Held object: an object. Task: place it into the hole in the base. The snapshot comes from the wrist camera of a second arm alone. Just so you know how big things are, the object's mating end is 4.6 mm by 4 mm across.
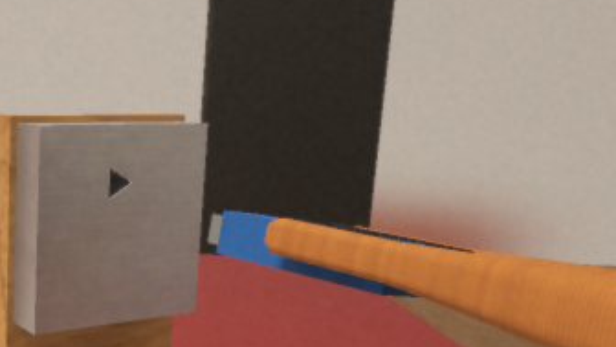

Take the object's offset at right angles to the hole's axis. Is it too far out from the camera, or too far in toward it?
Too far out from the camera, 1.2 mm.
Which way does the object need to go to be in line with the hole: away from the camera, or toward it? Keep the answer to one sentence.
It needs to go toward the camera.
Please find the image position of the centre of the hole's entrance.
(117, 183)
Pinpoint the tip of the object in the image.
(216, 228)
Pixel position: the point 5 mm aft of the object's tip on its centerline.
(239, 233)
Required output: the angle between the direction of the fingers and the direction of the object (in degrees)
1
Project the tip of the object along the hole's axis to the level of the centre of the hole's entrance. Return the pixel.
(117, 205)
